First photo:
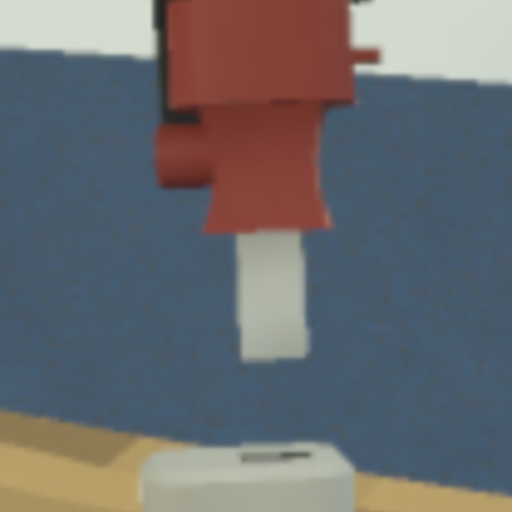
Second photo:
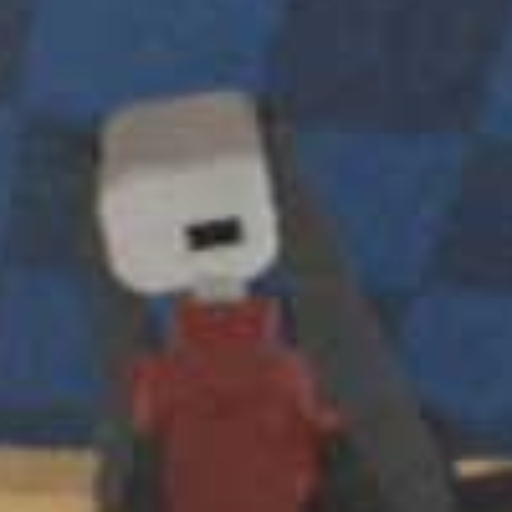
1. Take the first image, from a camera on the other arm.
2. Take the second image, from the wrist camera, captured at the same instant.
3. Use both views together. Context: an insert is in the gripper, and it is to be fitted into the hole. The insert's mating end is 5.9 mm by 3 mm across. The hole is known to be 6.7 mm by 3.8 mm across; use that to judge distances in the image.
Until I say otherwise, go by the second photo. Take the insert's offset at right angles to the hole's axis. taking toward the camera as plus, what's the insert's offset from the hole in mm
-1.5 mm
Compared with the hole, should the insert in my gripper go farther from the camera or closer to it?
It should go closer to the camera.
